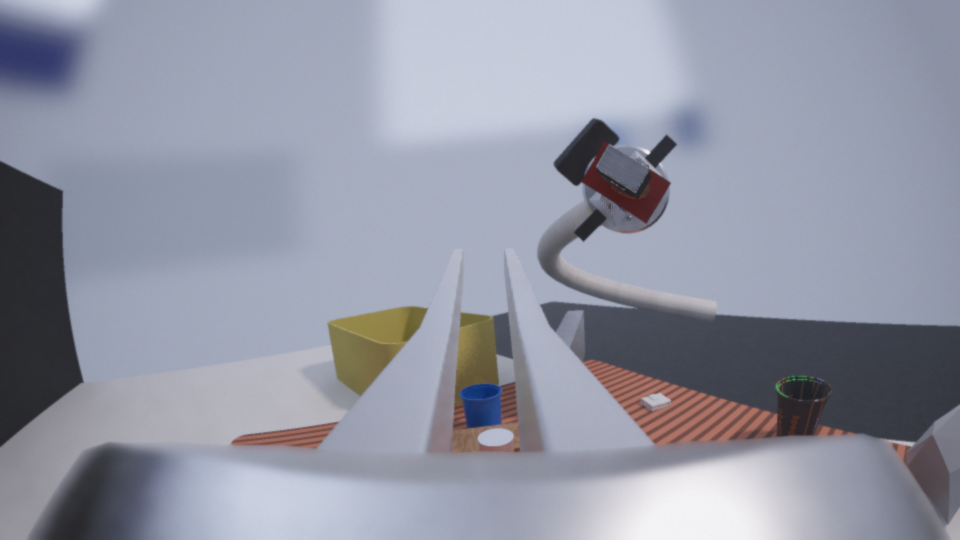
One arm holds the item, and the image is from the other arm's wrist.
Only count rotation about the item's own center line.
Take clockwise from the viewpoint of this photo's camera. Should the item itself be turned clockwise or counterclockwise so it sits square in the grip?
clockwise
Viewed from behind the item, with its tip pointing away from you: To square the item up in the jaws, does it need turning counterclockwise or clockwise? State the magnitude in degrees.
counterclockwise, 13 deg
